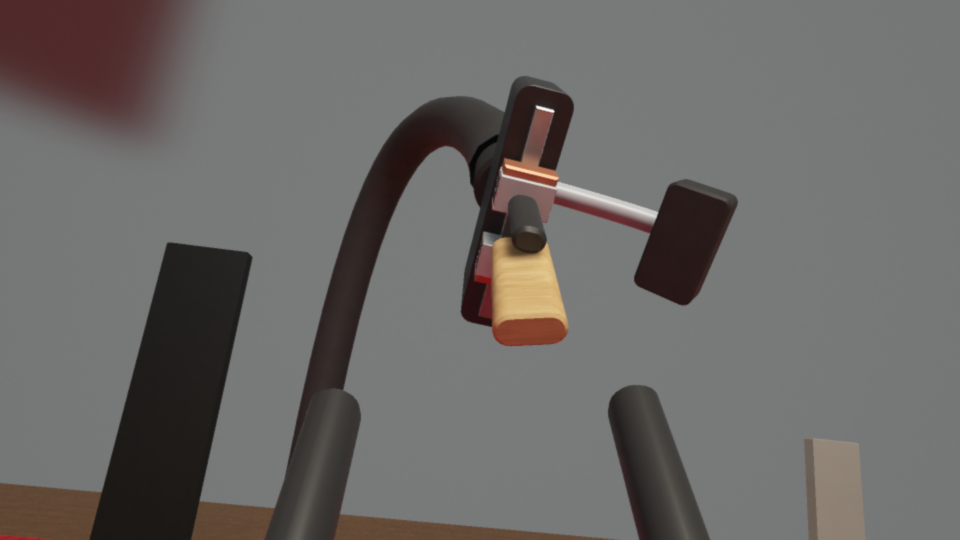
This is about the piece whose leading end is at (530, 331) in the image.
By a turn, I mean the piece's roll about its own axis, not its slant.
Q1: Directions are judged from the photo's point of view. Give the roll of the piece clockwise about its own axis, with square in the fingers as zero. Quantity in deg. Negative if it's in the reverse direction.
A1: -18

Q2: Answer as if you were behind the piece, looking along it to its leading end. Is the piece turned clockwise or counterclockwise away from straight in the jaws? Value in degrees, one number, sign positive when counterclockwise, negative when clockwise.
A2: -18

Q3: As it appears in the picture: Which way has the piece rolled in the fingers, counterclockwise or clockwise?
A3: counterclockwise
